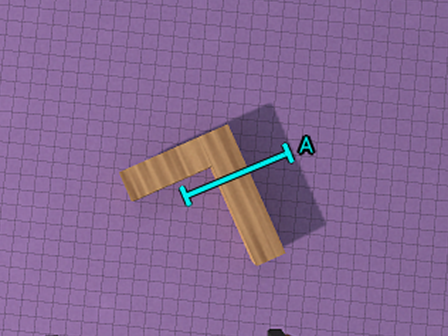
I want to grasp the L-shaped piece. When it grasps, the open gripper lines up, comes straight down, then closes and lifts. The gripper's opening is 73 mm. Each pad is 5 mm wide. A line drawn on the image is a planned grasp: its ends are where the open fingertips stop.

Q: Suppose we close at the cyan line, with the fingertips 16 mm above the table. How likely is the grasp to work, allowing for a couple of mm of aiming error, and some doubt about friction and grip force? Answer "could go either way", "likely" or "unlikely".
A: likely
